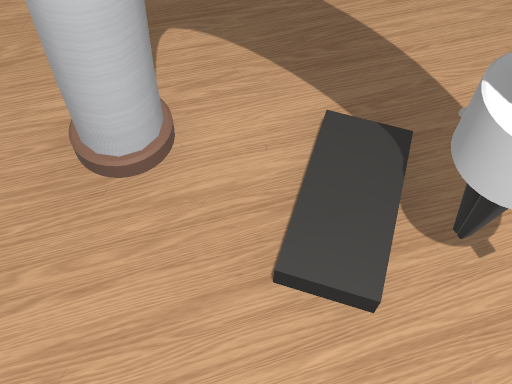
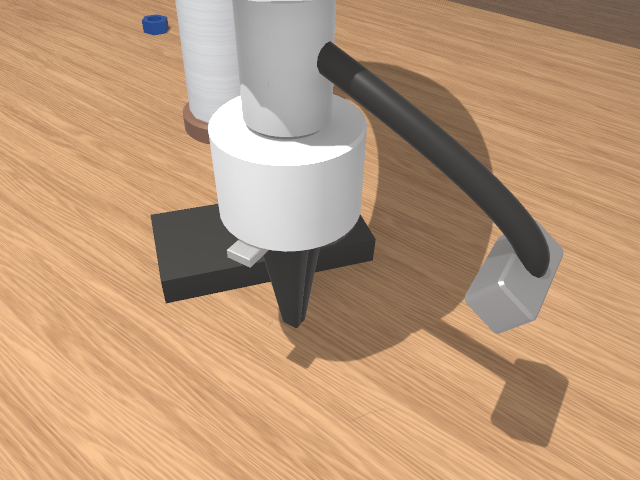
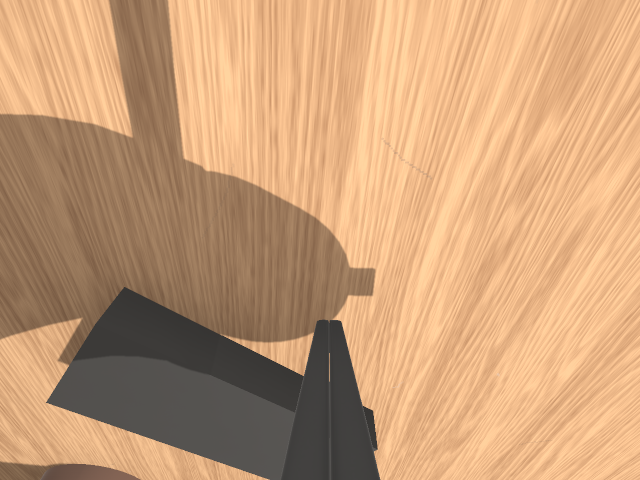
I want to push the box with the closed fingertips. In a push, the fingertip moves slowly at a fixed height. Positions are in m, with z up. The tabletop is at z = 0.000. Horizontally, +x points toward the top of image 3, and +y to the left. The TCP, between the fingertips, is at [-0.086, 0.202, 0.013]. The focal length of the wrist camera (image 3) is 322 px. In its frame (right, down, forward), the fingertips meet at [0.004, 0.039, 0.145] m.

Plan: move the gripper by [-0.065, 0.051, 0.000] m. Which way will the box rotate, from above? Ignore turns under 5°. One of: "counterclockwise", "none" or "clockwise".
none

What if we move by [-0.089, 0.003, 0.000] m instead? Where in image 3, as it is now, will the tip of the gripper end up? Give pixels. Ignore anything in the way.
[322, 427]
